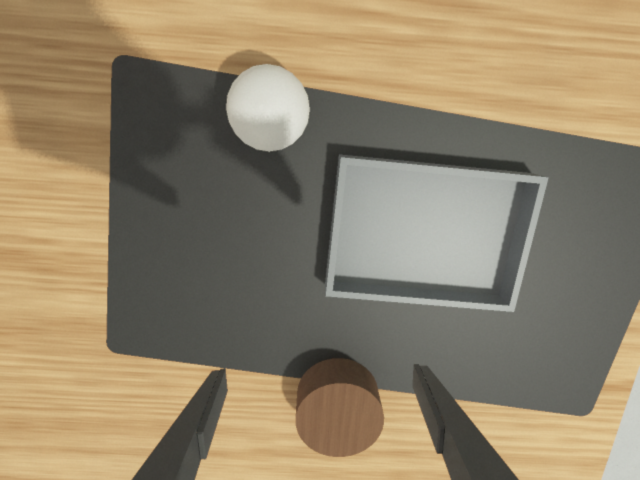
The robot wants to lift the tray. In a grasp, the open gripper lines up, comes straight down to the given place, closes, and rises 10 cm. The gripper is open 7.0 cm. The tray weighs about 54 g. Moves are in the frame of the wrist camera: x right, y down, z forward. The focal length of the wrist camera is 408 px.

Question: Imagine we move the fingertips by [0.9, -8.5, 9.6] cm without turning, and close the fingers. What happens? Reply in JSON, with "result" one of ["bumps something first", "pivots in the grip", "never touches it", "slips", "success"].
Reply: {"result": "success"}

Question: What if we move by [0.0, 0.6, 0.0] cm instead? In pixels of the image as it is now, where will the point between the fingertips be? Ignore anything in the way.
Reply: [319, 391]

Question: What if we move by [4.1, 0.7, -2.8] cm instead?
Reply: [454, 431]
